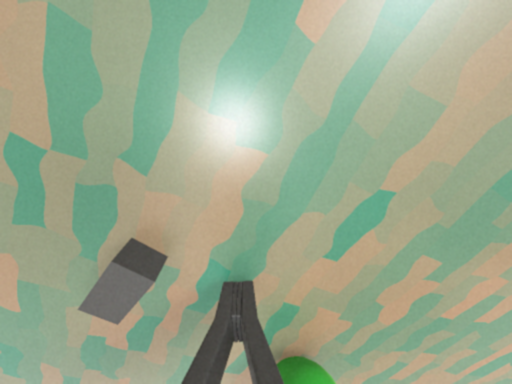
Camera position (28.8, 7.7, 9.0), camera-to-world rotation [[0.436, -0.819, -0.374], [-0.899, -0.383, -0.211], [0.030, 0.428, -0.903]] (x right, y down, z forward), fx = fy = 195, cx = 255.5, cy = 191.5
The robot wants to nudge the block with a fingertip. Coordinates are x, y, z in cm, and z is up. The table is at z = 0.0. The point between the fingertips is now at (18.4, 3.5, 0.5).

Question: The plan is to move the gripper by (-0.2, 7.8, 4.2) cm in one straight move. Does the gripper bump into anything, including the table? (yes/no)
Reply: no

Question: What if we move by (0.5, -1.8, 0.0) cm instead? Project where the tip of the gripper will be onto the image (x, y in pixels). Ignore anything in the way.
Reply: (267, 296)

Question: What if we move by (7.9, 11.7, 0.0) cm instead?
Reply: (30, 69)
